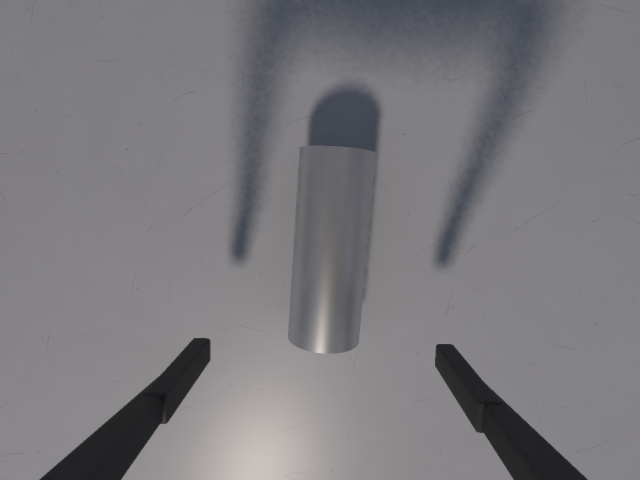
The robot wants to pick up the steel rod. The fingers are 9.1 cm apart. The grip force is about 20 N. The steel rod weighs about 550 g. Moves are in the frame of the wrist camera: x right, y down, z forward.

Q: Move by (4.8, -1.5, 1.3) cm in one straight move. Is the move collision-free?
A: No

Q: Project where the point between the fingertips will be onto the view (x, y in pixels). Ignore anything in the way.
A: (430, 308)

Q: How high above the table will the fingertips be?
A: 2.0 cm

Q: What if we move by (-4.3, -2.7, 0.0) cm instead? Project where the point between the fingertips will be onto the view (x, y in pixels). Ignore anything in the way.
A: (217, 284)

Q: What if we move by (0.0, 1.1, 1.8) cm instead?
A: (322, 363)
